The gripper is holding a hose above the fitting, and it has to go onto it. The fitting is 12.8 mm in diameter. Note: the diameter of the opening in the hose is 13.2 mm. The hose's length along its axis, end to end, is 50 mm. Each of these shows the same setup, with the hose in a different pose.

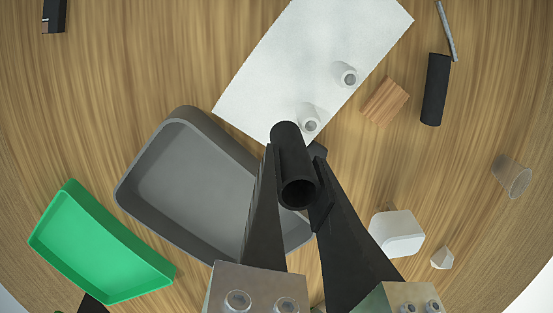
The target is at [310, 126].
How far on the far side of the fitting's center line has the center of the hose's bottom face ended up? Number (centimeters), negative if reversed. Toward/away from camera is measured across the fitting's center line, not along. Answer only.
0.07
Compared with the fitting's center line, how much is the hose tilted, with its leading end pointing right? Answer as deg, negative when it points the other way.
-2

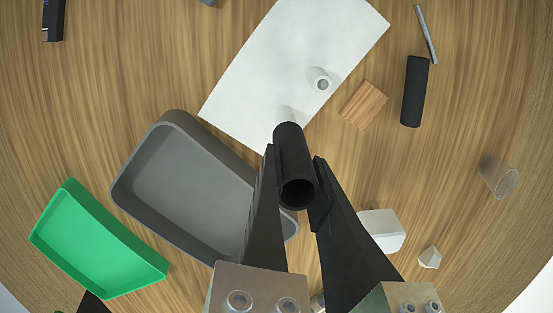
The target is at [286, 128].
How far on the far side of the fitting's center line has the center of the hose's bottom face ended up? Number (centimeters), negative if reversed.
0.00
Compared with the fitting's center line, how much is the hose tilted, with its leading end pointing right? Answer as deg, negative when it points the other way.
0

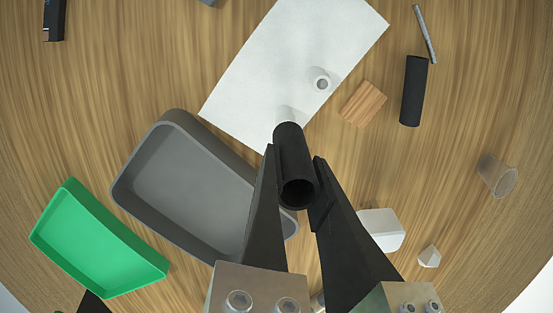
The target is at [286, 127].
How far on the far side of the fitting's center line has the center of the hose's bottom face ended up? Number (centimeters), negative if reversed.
-0.01
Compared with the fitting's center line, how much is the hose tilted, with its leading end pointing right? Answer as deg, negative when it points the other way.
0

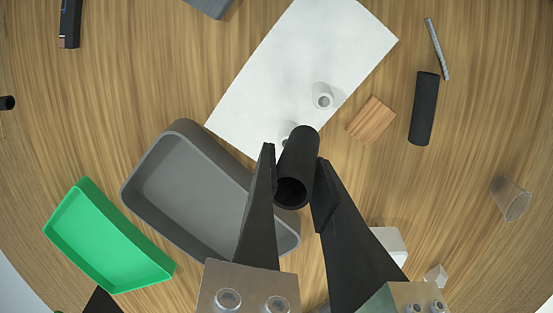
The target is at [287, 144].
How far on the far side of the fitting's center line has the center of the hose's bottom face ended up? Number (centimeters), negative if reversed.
-0.59
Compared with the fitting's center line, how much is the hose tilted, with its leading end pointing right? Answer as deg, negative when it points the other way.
8

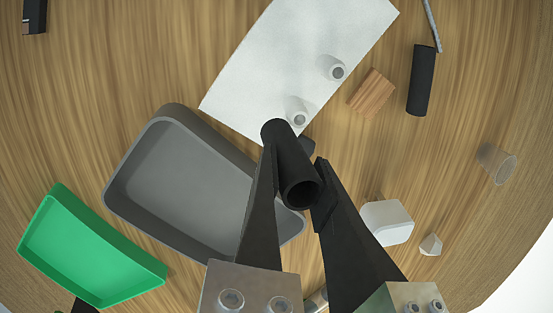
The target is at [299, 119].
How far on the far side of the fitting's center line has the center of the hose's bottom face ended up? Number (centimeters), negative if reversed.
0.08
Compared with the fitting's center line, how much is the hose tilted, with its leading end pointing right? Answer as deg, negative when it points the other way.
-5
